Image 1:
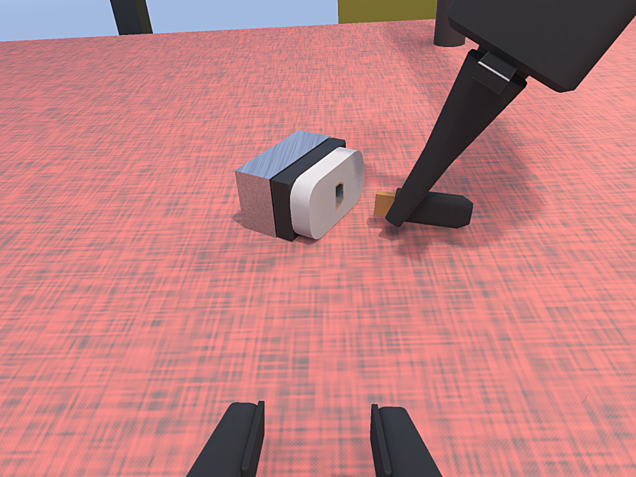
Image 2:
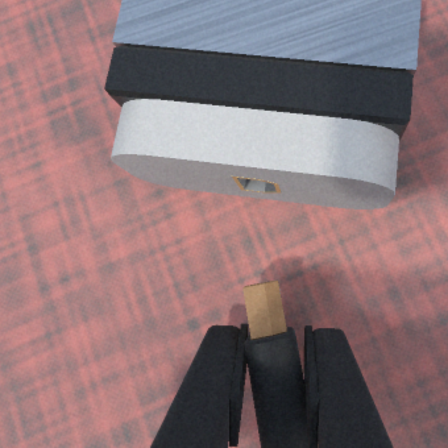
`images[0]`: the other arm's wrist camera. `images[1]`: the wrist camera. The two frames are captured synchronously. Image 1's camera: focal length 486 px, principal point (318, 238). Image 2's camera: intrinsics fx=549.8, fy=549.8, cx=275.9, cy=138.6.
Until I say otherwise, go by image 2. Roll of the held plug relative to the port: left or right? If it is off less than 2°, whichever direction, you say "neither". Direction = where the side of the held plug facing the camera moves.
Right

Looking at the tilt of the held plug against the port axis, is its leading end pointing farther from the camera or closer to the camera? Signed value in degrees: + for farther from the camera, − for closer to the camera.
-1

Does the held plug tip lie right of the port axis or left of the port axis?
Right

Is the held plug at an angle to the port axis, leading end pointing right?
No

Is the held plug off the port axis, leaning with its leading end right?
No
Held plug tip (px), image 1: (375, 201)
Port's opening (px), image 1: (339, 194)
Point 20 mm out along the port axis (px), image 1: (371, 202)
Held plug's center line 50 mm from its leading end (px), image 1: (468, 213)
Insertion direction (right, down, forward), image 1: [-0.85, -0.26, 0.46]
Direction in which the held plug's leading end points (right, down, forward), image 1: [-0.97, -0.14, 0.19]
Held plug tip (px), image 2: (261, 283)
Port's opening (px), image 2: (258, 185)
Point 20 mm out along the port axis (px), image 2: (245, 275)
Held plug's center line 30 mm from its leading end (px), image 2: (286, 431)
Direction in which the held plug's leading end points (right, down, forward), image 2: [-0.18, -0.95, 0.24]
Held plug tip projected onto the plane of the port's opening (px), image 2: (274, 188)
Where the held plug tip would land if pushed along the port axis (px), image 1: (342, 193)
